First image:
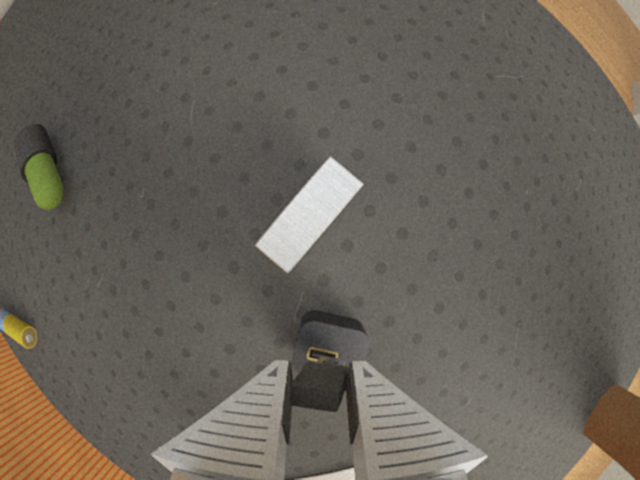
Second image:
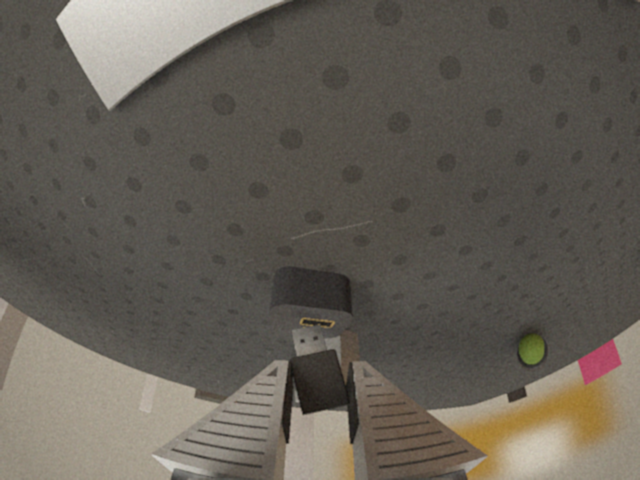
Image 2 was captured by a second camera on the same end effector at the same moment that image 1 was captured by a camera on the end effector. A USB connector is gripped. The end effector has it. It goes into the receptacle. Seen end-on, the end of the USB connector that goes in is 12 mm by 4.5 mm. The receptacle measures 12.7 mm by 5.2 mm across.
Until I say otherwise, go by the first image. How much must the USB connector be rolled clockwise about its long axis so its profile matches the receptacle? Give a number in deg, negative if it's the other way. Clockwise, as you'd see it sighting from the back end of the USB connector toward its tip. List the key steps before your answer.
Across its tip, its midline runs from [319, 360] to [345, 362]
Matched to the receptacle, that would run from [320, 357] to [344, 365]
So it's rolled about 13° anticlockwise
Answer: +13

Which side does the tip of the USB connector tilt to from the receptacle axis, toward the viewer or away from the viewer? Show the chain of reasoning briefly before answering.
Tip at [332, 361]
30 mm back along its center line: [316, 393]
If it were straight, that would be at [336, 398]
The difference has a component of 5.1 px toward the viewer
At about 2.14 px/mm, that's 5.1 / 2.14 = 2.4 mm
Its back end leans asin(2.4 / 30) = 5° that way, so its tip points away from the viewer
Answer: away

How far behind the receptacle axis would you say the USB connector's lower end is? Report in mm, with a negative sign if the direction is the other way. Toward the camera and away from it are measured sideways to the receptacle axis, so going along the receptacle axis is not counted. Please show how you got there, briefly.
The first image: tip at [332, 361], receptacle at [322, 356]
The second image: tip at [306, 328], receptacle at [317, 323]
Let g be the gap along the axis, d the offset away from the first image's camera, and s the offset to the right in the first image
s ≈ 4.4 mm
In the first image it looks 2.9 mm out along the axis: 0.45 g + 0.89 d - 0.03 s = 2.9
In the second image it looks 2.5 mm out along the axis: 0.9 g - 0.43 d + 0.03 s = 2.5
Solving: g = 3.4 mm, d = 1.7 mm
Answer: +1.7

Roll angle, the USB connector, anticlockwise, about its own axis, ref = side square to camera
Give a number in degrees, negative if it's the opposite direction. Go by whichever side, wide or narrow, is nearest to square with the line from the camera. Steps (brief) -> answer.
Across its tip, its midline runs from [319, 360] to [345, 362]
Square to the camera, that would run from [320, 356] to [344, 367]
So it's rolled about 21° anticlockwise
Answer: +21
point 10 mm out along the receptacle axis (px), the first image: [322, 365]
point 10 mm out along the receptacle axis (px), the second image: [316, 344]
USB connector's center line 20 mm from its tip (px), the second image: [317, 374]
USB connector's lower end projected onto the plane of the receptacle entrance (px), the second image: [306, 321]
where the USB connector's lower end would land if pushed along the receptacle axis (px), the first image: [332, 358]

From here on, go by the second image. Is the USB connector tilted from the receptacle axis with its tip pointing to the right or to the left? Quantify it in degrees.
left, 14°
